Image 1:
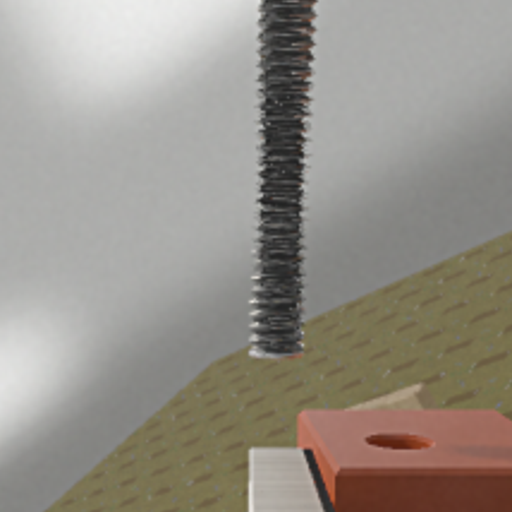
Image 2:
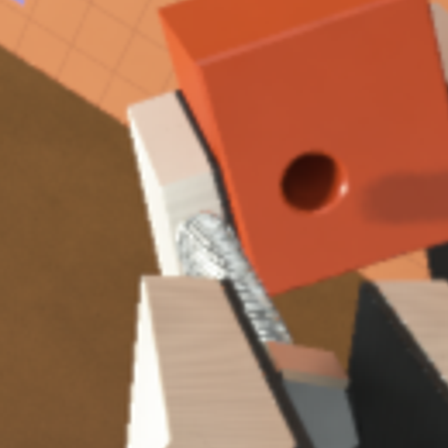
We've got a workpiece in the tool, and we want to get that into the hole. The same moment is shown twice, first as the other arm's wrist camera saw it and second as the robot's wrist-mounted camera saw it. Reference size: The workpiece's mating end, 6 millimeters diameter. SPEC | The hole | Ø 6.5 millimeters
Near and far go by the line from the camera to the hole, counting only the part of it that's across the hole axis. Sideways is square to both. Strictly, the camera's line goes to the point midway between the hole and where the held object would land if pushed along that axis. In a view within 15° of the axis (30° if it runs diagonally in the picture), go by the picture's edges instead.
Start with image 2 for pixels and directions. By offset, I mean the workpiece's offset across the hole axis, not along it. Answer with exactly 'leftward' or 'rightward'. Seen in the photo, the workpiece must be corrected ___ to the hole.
rightward
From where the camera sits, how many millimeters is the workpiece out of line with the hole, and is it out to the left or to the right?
12 mm, to the left
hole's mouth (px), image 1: (399, 441)
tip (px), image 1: (276, 355)
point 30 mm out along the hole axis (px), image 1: (418, 143)
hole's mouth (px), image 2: (313, 183)
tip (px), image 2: (202, 238)
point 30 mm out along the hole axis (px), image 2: (390, 286)
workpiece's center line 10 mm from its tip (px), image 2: (219, 272)
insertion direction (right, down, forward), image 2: [0.00, -0.42, 0.91]
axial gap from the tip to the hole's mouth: 9 mm
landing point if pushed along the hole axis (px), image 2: (189, 210)
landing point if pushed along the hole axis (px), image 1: (273, 438)
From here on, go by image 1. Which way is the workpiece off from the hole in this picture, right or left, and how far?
Left, 13 mm
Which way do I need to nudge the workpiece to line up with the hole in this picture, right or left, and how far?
Right, 13 mm
